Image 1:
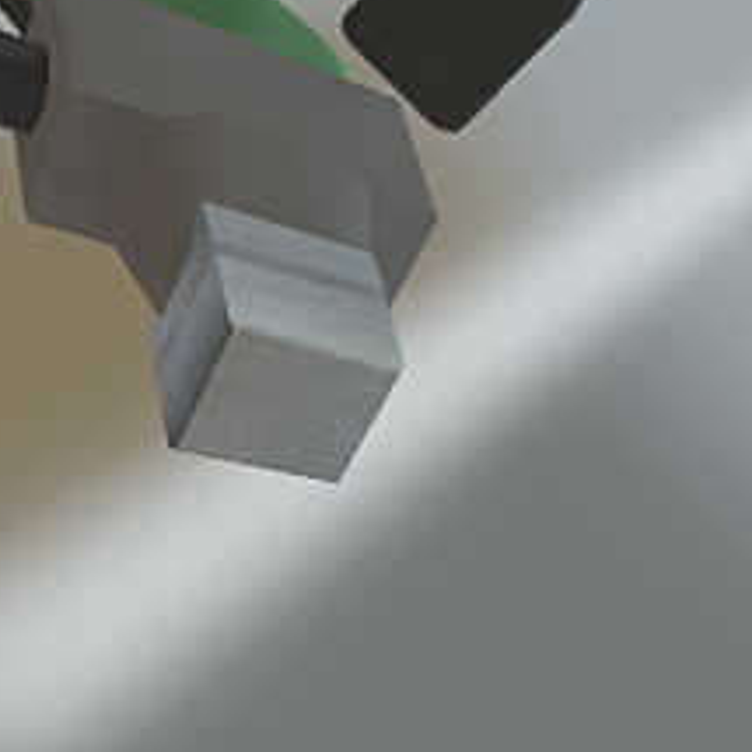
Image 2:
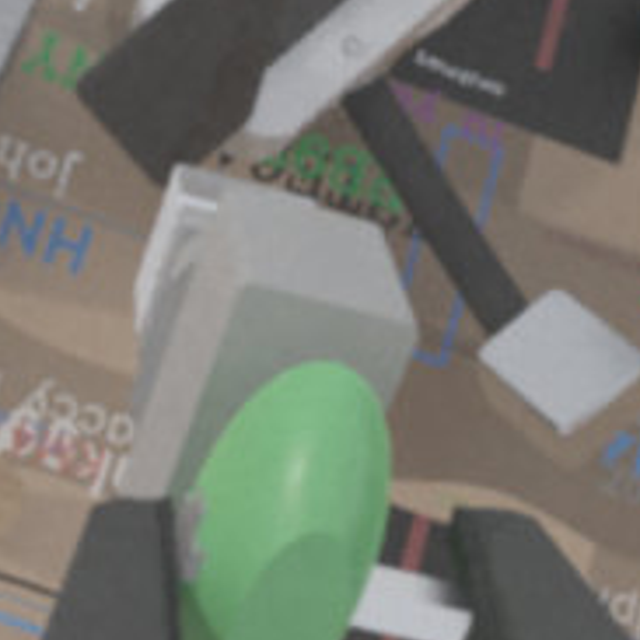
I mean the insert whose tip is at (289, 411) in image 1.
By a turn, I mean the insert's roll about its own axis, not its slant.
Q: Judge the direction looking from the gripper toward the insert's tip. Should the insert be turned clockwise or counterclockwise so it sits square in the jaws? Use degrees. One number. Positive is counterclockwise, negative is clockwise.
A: 14
